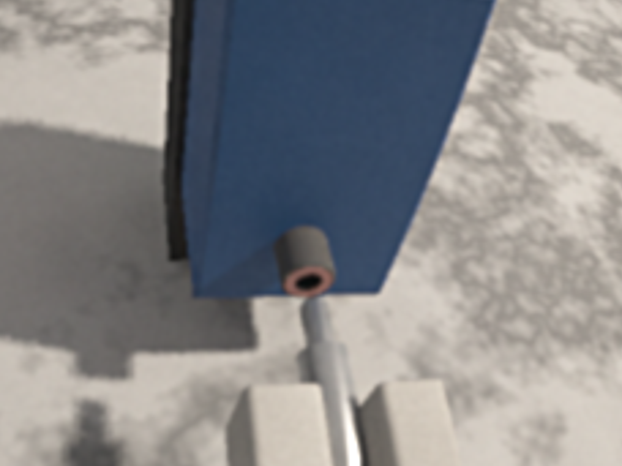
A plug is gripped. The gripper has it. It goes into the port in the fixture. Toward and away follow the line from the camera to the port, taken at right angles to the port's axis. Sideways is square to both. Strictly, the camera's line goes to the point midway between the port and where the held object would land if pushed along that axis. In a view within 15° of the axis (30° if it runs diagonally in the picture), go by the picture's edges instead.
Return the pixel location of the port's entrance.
(308, 282)

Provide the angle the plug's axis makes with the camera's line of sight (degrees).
58

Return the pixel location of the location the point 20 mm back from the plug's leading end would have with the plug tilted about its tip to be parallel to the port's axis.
(332, 397)

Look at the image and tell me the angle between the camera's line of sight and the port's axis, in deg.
53

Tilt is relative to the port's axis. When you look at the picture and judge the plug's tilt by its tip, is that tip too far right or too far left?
The tip is too far right.

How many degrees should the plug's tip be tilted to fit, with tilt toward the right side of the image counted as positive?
-2°

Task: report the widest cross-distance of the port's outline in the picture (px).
30

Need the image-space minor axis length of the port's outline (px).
18

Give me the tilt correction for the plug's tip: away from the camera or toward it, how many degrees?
Away from the camera, 3°

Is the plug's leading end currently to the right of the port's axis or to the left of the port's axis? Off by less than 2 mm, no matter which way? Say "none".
none

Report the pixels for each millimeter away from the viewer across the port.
3.1

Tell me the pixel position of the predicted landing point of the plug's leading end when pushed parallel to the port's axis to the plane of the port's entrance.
(306, 276)

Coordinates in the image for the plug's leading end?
(312, 302)

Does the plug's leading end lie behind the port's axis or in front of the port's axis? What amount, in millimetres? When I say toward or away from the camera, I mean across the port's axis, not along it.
2.1 mm in front

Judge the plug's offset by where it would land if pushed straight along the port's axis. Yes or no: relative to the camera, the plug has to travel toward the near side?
No

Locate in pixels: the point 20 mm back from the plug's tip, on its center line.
(330, 400)
